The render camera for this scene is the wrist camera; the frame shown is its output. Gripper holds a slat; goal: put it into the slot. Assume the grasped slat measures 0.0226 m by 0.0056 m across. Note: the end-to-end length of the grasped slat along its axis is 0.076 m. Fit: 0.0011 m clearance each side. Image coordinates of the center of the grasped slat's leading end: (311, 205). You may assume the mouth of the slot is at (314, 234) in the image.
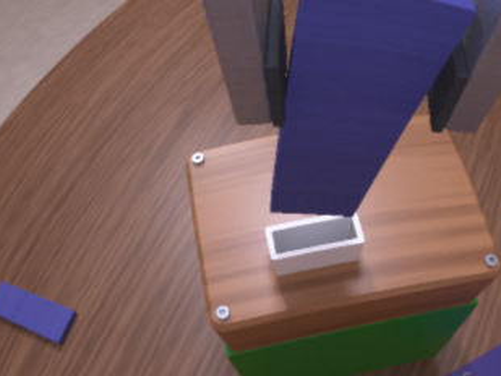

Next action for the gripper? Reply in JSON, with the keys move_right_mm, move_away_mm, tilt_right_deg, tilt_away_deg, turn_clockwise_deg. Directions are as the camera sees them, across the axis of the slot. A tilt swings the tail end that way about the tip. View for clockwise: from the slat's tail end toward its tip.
{"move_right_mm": 0.9, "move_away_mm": -2.2, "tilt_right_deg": -8, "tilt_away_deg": 5, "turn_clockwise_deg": -12}
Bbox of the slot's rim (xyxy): [271, 215, 358, 254]
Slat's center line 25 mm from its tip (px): (327, 160)
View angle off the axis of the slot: 27 degrees
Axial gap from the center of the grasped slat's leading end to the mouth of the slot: 13.2 mm
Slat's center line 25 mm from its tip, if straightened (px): (312, 151)
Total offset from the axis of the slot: 2.4 mm
